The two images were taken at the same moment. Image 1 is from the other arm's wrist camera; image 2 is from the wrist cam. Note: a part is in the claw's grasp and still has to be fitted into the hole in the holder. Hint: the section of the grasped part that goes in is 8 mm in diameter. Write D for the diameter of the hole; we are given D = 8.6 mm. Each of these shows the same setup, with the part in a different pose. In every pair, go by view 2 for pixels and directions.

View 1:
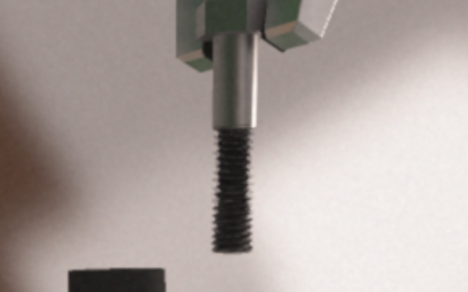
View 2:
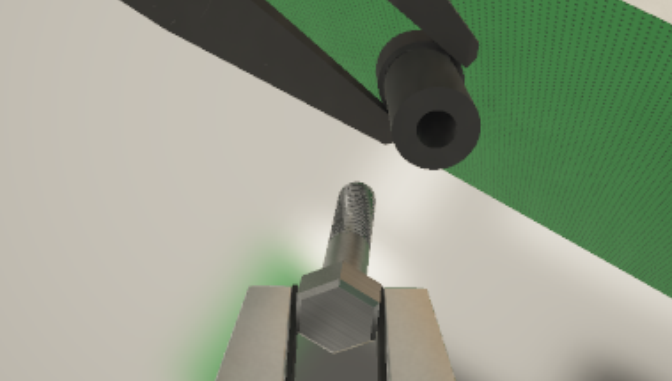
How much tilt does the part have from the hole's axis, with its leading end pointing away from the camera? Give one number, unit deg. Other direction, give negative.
5
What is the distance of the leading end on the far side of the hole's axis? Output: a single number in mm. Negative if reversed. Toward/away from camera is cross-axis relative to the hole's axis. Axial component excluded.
11.2
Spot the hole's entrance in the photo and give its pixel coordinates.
(436, 129)
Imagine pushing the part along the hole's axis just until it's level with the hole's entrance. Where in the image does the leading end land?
(356, 191)
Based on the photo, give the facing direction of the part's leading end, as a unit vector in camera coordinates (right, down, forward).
[0.11, -0.30, 0.95]

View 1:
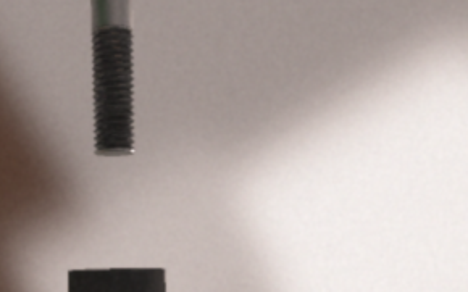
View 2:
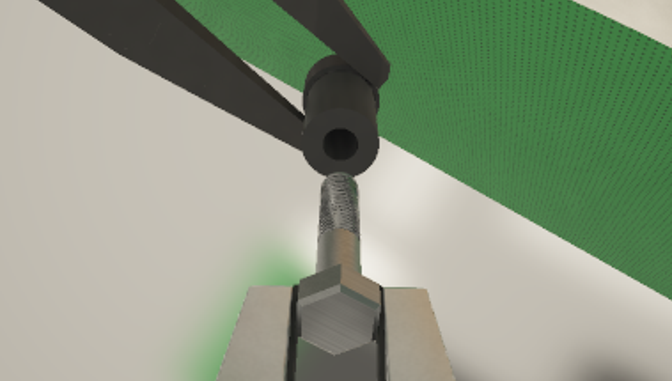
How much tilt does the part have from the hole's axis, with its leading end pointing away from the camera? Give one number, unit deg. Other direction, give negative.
0
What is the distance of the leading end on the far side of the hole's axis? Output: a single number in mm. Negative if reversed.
0.0
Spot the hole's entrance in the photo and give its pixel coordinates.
(340, 144)
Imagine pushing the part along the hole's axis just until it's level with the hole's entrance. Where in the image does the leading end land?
(340, 144)
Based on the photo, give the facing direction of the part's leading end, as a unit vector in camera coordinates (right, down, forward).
[0.02, -0.37, 0.93]

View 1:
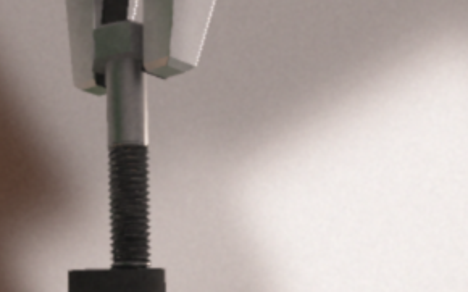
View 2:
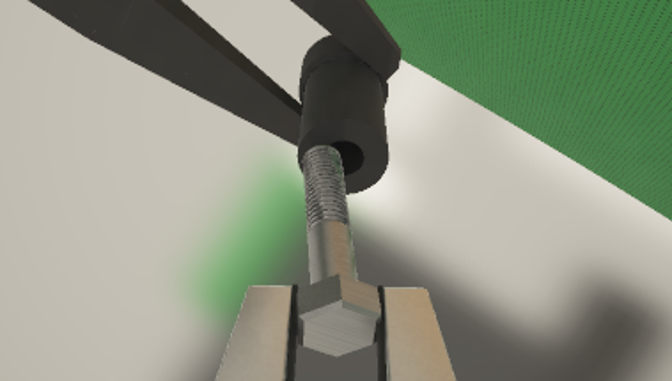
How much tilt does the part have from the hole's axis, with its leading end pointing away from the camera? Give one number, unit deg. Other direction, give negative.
-4
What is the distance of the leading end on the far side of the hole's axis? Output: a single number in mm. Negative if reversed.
0.1
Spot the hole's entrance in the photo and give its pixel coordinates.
(343, 158)
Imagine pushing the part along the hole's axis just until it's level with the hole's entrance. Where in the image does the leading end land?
(322, 157)
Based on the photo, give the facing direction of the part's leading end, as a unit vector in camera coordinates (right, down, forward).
[-0.07, -0.55, 0.83]

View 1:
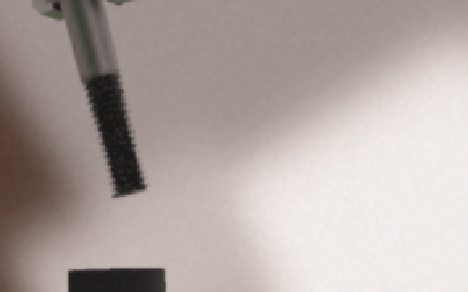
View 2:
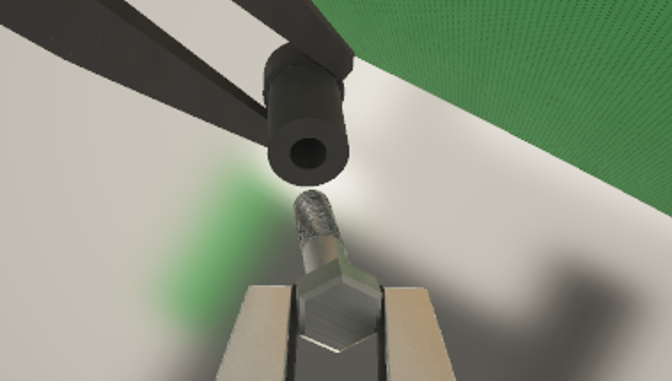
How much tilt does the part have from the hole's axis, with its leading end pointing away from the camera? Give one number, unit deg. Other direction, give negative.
15
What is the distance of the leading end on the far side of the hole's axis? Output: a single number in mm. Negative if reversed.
3.8
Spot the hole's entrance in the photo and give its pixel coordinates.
(308, 153)
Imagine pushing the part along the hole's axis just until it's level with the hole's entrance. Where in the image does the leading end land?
(308, 167)
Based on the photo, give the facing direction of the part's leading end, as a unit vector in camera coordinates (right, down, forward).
[-0.12, -0.25, 0.96]

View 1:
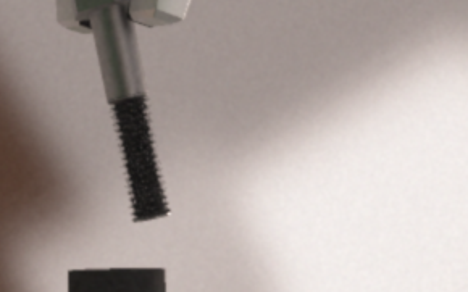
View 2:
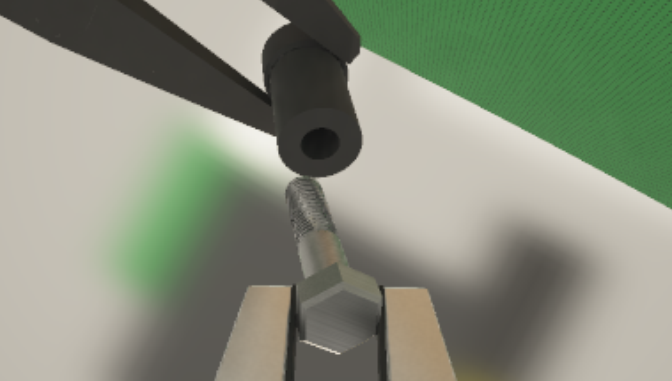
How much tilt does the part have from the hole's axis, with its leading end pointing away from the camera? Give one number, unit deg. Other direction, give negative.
12
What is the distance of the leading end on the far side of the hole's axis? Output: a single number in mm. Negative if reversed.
4.3
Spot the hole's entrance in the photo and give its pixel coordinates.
(320, 144)
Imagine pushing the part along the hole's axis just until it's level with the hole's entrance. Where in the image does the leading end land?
(299, 164)
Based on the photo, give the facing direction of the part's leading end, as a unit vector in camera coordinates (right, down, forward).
[-0.16, -0.35, 0.92]
